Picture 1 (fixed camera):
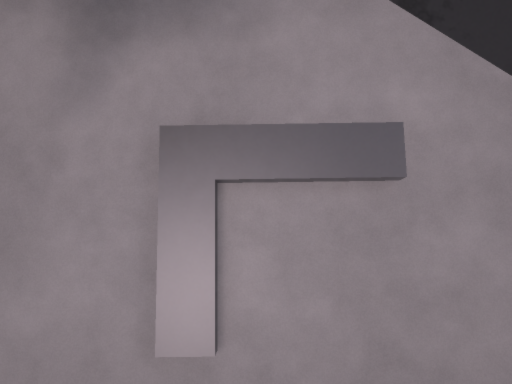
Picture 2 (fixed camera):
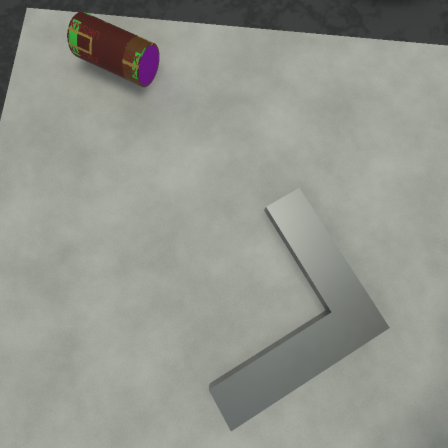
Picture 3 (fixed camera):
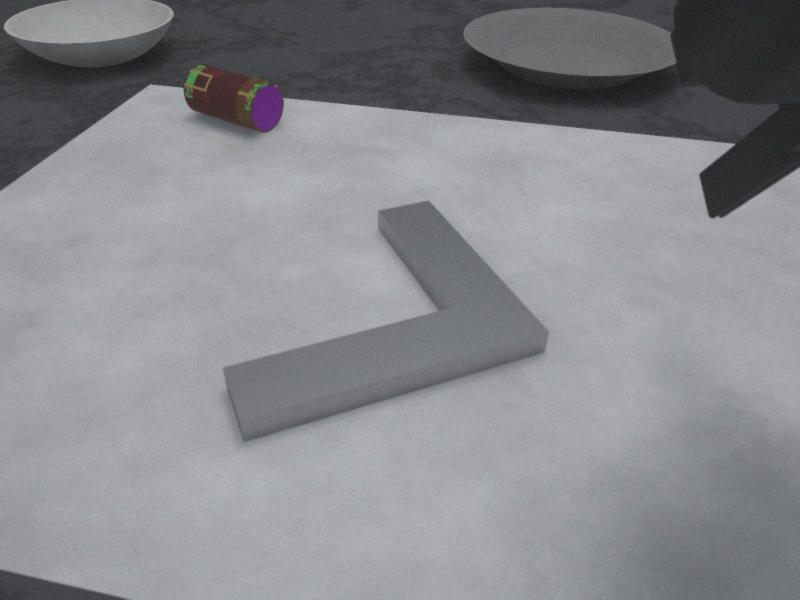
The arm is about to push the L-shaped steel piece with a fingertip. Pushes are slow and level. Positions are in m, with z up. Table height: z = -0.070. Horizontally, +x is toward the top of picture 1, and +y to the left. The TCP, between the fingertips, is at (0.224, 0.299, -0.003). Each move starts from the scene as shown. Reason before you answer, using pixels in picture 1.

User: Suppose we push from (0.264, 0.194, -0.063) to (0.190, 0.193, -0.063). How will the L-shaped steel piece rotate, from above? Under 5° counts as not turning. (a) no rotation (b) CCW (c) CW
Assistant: Center of mass: (244, 197)
Path: (245, 47) to (246, 177)
Looking along the push, its line passes 0.001 m left of the center of mass.
That leaves almost no lever to turn it.
Answer: a

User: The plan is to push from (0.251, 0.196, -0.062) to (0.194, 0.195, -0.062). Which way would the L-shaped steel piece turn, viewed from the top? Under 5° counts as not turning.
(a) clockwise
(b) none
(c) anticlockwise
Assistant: Center of mass: (244, 197)
Path: (241, 69) to (242, 170)
Looking along the push, its line passes 0.001 m right of the center of mass.
That leaves almost no lever to turn it.
Answer: b
